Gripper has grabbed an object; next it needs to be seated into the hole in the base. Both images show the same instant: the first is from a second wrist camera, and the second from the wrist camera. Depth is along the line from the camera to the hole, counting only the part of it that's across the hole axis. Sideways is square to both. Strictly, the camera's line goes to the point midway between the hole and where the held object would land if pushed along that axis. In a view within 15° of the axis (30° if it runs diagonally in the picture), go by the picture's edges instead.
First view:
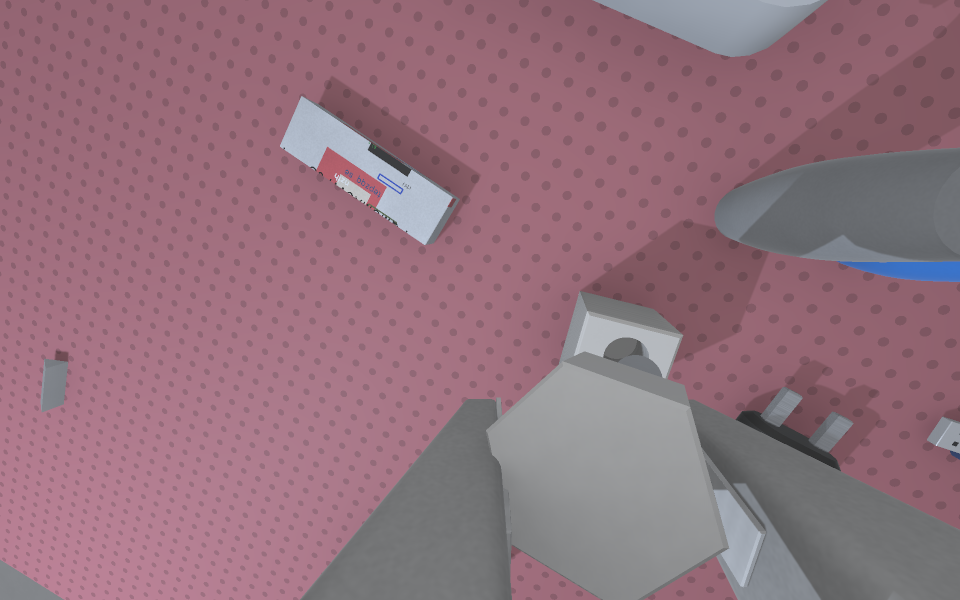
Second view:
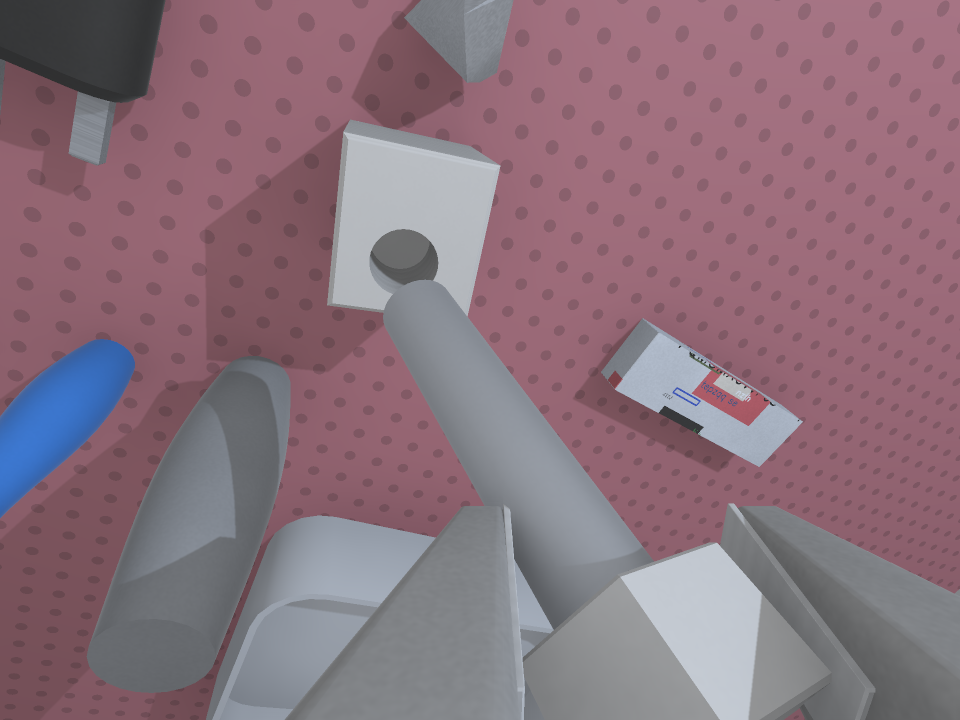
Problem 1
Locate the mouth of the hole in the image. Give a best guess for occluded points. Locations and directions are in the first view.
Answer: [625, 358]
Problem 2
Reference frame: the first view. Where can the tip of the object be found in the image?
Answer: [637, 377]
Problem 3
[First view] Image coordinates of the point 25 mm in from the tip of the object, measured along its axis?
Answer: [630, 392]
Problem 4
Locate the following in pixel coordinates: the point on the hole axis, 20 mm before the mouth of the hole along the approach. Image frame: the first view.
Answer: [637, 380]
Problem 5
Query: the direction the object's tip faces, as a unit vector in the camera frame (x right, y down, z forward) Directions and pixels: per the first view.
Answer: [0.43, 0.03, 0.90]
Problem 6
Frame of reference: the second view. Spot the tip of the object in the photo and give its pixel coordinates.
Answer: [414, 306]
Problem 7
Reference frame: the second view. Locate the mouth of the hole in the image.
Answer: [404, 263]
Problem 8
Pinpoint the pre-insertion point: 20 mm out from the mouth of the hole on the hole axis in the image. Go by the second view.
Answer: [409, 292]
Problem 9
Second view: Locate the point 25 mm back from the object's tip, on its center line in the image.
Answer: [466, 384]
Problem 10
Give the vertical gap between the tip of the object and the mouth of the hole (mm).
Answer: 22.7 mm
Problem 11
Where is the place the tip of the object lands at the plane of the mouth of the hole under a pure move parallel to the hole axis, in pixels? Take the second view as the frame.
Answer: [407, 271]
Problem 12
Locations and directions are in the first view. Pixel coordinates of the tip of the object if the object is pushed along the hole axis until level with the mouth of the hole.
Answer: [624, 353]
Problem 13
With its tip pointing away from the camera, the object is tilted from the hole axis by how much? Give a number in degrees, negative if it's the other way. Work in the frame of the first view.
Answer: 18.7
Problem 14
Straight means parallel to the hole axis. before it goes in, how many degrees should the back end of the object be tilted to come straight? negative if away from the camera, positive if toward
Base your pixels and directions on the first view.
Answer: -18.7°
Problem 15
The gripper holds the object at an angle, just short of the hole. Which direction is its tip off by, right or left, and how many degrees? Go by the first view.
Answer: Right, 7.1 degrees
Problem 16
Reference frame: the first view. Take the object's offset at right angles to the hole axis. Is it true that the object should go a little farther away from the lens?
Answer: Yes
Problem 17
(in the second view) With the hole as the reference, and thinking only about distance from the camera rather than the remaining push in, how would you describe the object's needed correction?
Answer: Closer to the camera
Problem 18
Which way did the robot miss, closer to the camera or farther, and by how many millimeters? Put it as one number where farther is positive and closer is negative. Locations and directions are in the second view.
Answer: +2.0 mm
